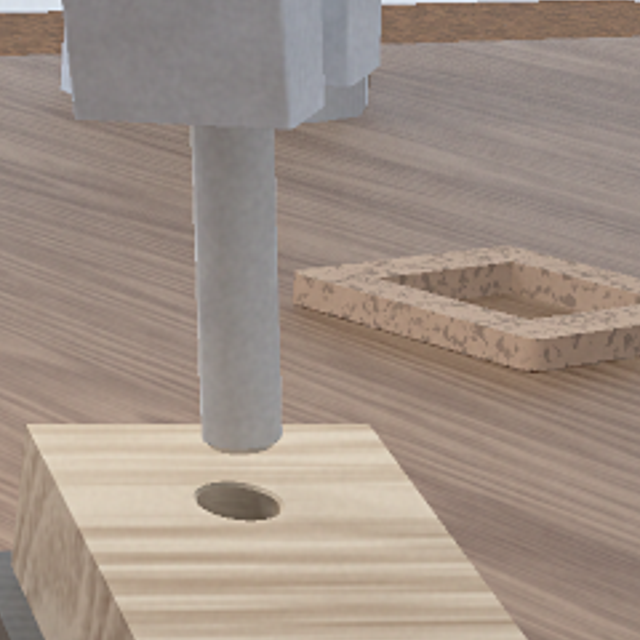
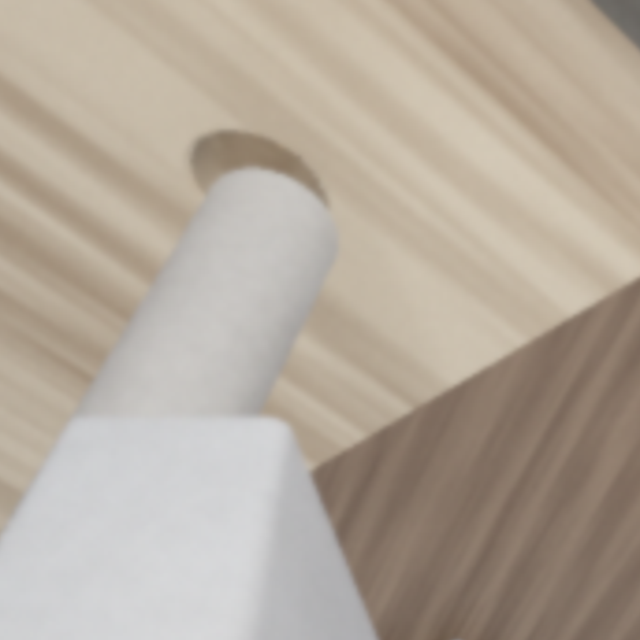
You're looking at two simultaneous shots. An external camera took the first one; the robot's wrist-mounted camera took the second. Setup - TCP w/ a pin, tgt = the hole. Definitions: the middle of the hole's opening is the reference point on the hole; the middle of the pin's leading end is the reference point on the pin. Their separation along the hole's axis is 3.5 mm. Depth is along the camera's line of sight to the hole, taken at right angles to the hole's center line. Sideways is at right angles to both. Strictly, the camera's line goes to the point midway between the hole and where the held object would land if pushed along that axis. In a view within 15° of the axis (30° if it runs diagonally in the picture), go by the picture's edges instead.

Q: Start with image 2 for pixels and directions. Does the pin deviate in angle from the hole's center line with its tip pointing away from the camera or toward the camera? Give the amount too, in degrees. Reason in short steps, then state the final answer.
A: Tip at (276, 219)
10 mm back along its center line: (213, 336)
If it were straight, that would be at (220, 365)
The difference has a component of 21.5 px toward the camera
At about 14.0 px/mm, that's 21.5 / 14.0 = 1.5 mm
Its rear end leans asin(1.5 / 10) = 9° that way, so its tip points away from the camera
=> away, 9°

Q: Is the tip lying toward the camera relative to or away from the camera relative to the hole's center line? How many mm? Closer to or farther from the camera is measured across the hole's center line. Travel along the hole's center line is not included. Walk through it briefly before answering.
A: Image 2: tip at (276, 219), hole at (257, 187)
Image 1: tip at (242, 444), hole at (239, 501)
Let g be the gap along the axis, d the offset away from image 2's camera, and s the offset to the right in image 2
s ≈ 1.3 mm
In image 2 it looks 1.0 mm out along the axis: 0.71 g + 0.7 d - 0.01 s = 1.0
In image 1 it looks 4.3 mm out along the axis: 0.91 g - 0.32 d + 0.26 s = 4.3
Solving: g = 3.6 mm, d = -2.2 mm
=> toward, 2.2 mm
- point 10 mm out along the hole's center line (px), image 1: (255, 378)
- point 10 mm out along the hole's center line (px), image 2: (201, 326)
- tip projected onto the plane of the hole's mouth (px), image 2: (295, 171)
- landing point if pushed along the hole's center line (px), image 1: (236, 487)

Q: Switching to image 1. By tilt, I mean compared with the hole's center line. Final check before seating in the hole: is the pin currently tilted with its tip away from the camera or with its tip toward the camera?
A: It is tilted with its tip 4° toward the camera.

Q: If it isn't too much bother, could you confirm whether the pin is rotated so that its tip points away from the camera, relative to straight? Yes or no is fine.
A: No
